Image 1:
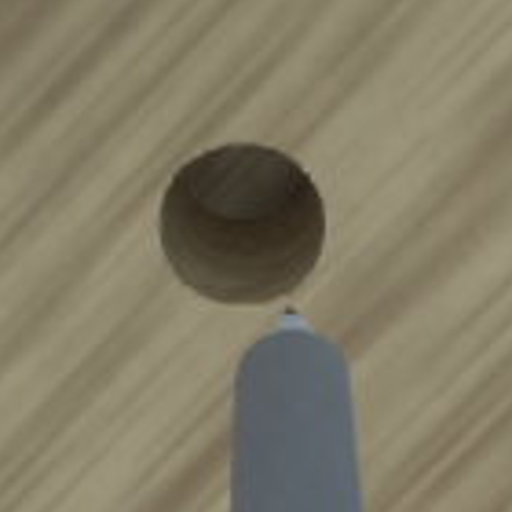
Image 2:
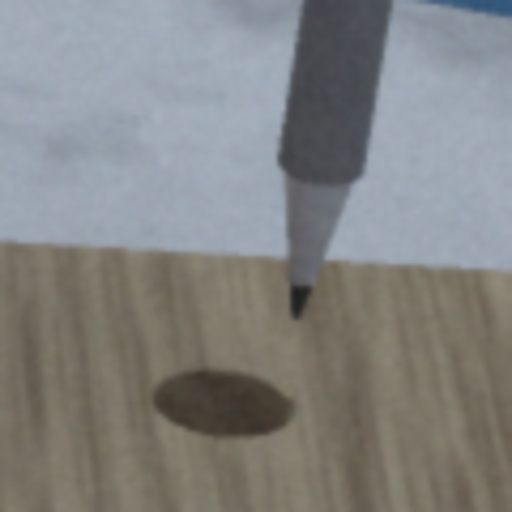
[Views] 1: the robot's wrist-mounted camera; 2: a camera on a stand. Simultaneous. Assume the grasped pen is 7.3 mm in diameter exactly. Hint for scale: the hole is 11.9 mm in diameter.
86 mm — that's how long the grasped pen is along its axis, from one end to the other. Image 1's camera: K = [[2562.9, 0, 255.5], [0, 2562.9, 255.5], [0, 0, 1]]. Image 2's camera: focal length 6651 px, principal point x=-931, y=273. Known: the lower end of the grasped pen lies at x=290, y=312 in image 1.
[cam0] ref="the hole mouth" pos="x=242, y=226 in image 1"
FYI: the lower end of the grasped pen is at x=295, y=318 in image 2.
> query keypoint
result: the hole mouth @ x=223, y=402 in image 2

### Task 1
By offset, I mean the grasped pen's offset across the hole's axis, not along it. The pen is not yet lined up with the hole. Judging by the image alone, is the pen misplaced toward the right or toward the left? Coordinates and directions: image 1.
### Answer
Toward the right

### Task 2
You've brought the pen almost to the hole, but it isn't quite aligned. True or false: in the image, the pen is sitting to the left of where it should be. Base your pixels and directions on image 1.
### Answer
False

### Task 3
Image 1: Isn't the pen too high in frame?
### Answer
No

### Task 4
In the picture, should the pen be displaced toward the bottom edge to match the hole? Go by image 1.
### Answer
No

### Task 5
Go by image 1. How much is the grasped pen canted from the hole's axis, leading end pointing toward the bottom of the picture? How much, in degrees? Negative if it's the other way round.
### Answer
-2

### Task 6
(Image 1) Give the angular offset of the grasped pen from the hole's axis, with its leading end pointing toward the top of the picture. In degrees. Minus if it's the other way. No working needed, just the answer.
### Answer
2

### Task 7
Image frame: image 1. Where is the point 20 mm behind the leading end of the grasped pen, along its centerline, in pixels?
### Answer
x=293, y=411

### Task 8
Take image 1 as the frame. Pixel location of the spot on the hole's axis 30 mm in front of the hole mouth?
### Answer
x=236, y=341

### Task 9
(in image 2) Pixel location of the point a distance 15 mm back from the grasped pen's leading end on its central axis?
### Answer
x=320, y=164

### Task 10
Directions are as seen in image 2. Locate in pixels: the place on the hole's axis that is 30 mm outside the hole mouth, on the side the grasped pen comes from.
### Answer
x=260, y=90

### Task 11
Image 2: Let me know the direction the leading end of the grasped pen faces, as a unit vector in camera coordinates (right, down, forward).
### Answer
[-0.05, 0.87, 0.50]

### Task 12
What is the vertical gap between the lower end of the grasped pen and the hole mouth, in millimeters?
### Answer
9

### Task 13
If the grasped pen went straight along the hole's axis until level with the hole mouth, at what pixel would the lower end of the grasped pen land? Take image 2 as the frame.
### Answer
x=284, y=409

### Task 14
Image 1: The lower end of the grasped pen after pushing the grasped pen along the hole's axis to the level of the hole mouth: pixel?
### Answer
x=289, y=280
